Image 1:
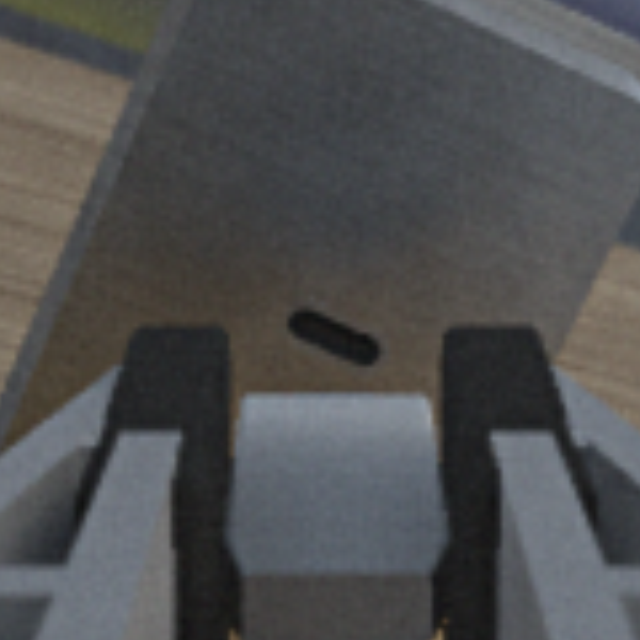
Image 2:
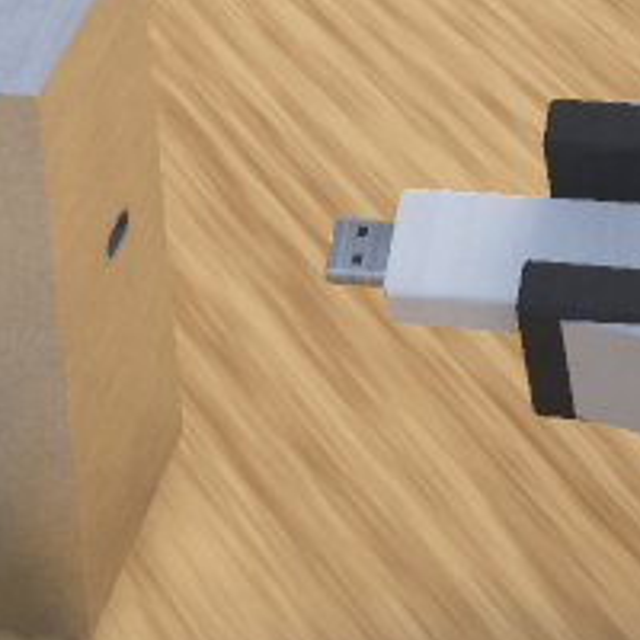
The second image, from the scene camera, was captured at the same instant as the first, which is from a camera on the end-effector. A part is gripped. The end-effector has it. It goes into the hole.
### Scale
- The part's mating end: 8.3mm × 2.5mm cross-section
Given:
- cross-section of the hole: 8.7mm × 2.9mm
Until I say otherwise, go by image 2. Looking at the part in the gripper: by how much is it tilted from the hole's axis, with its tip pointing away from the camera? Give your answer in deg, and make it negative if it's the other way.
0.0

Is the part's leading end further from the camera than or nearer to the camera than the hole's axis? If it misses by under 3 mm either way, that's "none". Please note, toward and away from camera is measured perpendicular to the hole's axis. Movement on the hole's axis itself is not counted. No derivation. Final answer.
none

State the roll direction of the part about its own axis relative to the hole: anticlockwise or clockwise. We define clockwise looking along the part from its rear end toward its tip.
anticlockwise

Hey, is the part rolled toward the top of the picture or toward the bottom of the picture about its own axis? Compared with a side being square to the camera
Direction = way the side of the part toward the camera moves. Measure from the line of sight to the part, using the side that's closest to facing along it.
up
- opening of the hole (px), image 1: (334, 337)
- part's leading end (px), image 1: (334, 408)
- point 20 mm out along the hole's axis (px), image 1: (335, 395)
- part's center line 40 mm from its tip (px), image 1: (336, 577)
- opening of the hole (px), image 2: (117, 234)
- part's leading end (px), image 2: (331, 249)
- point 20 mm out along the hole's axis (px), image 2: (294, 247)
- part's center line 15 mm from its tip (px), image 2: (469, 260)
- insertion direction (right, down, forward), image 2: [-0.94, -0.03, 0.34]
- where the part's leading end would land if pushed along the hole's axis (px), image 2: (117, 234)
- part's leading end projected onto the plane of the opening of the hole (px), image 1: (334, 337)
